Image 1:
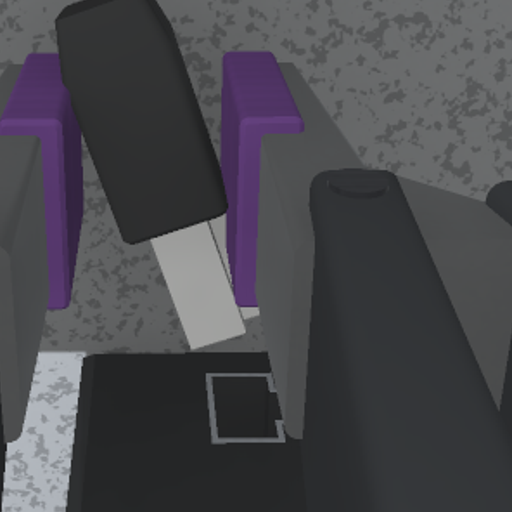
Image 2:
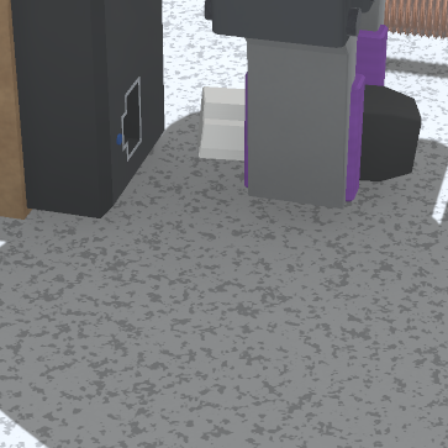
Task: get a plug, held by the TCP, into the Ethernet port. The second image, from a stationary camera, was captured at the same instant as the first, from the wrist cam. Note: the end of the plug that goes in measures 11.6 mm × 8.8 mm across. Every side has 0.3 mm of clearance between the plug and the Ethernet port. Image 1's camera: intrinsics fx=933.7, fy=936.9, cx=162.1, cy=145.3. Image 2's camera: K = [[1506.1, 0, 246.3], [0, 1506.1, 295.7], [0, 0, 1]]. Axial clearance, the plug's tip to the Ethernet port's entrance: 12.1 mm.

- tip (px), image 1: (216, 319)
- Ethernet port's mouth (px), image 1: (243, 406)
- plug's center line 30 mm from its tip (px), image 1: (133, 89)
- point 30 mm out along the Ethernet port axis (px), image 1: (251, 185)
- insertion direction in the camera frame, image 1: [0.00, 0.93, 0.37]
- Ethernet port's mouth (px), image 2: (133, 118)
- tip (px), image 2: (200, 122)
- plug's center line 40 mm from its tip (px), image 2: (409, 135)
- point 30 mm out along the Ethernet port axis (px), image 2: (289, 139)
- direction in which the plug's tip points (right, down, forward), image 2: [-0.99, -0.05, -0.12]
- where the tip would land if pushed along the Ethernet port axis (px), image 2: (139, 114)
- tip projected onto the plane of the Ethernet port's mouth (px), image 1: (215, 403)

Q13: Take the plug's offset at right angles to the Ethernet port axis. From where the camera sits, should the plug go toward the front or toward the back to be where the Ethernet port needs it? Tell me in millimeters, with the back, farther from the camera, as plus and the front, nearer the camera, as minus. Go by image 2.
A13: -3.4 mm

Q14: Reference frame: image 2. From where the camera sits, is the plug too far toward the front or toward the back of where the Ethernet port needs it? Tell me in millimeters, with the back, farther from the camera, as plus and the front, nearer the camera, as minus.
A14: +3.4 mm

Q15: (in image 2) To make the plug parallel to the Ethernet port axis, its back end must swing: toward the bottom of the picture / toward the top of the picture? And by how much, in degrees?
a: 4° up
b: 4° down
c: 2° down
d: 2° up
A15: b

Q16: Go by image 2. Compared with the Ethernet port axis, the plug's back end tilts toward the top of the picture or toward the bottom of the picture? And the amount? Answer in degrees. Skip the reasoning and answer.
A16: up, 4°

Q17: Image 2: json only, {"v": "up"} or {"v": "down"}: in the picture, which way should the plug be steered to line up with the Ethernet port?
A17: {"v": "down"}

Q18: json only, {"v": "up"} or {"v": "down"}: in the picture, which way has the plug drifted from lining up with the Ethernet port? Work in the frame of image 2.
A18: {"v": "up"}

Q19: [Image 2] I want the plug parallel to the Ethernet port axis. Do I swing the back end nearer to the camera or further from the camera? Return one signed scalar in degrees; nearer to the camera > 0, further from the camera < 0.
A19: 19

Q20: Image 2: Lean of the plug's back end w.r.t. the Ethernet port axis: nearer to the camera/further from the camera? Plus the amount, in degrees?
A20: further, 19°
